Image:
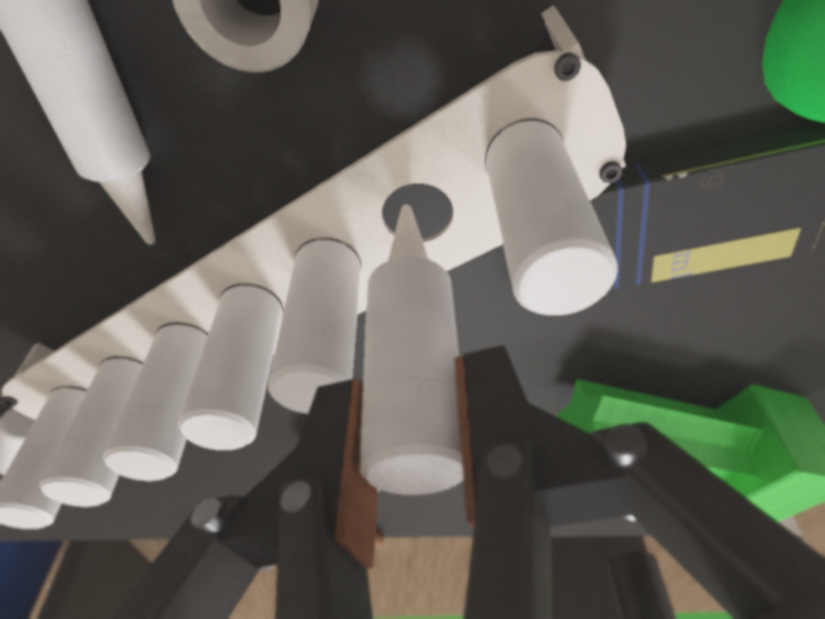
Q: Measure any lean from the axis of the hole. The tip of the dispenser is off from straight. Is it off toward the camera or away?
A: toward
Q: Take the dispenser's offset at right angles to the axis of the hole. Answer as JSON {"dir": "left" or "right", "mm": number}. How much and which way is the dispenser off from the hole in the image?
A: {"dir": "left", "mm": 3}
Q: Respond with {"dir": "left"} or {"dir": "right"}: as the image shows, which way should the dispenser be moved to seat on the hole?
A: {"dir": "right"}
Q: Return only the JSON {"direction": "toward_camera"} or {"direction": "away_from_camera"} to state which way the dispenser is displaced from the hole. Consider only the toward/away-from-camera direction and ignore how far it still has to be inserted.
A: {"direction": "toward_camera"}
